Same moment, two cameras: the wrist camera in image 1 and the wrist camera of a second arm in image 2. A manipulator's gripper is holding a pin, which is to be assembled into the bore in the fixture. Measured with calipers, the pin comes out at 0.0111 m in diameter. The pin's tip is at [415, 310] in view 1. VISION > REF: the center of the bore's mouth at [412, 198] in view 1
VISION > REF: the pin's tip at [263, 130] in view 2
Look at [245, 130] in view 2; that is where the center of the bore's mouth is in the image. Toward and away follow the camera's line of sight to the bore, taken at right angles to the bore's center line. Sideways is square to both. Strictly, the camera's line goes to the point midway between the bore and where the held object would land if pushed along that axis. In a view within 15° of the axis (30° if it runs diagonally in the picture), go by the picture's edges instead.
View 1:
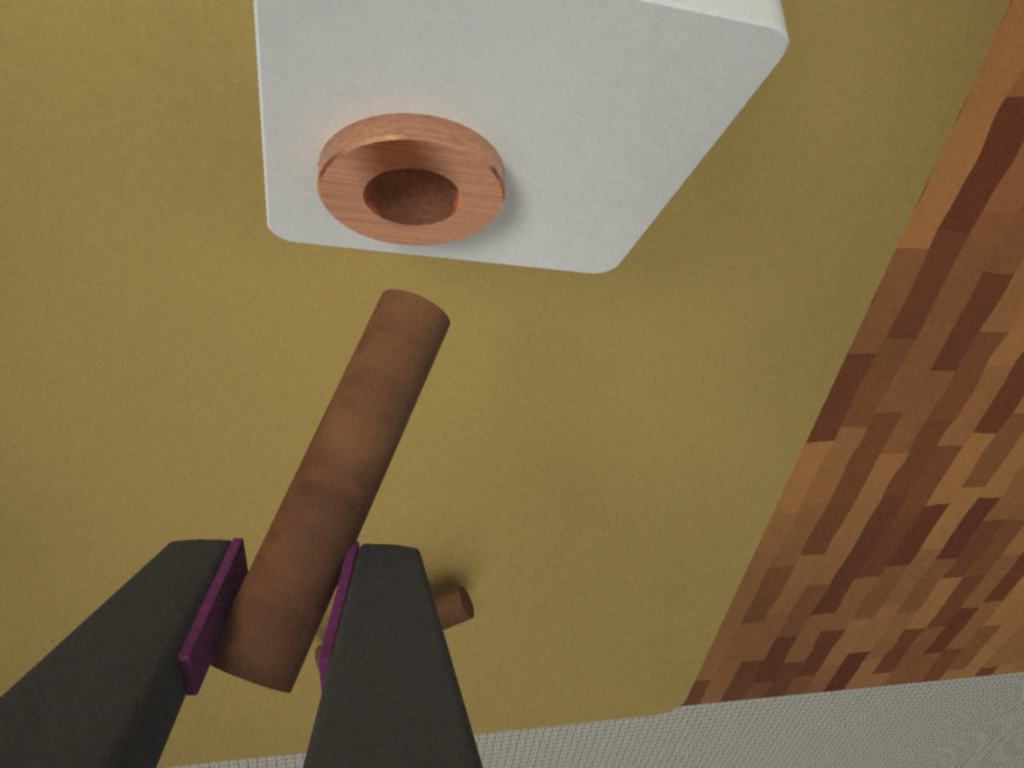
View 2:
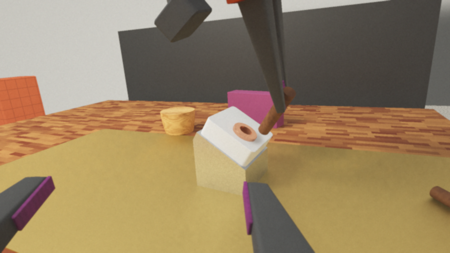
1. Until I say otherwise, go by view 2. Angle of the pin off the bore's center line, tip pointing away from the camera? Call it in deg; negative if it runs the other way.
22

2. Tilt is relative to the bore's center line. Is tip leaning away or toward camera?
away

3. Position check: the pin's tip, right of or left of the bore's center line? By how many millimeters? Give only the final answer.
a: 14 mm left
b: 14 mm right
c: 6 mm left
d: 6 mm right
b

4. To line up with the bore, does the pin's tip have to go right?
No
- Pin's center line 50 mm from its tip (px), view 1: [263, 644]
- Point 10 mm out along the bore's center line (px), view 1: [411, 263]
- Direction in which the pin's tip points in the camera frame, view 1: [0.33, -0.87, 0.36]
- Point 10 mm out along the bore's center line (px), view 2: [250, 122]
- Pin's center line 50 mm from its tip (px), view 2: [287, 95]
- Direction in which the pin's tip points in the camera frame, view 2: [-0.27, 0.58, 0.77]
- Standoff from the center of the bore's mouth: 10 mm
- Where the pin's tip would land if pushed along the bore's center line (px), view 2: [258, 138]
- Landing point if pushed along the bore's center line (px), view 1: [416, 253]
